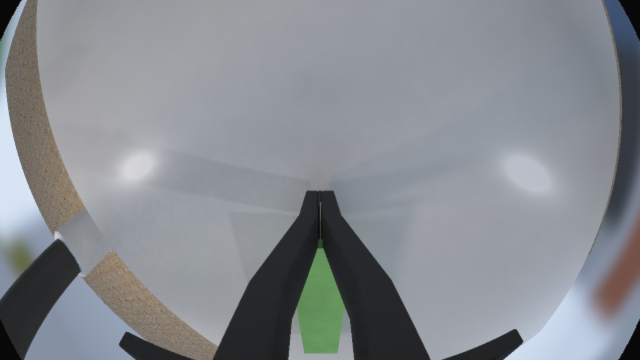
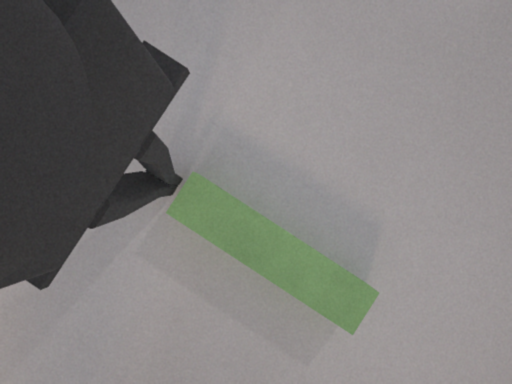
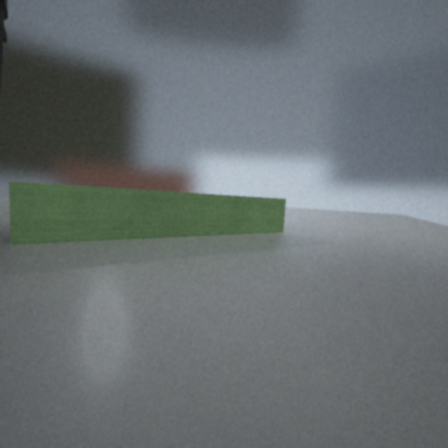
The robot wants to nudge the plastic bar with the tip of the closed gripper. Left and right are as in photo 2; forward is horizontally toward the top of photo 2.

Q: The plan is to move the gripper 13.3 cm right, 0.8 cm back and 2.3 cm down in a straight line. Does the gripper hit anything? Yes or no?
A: Yes
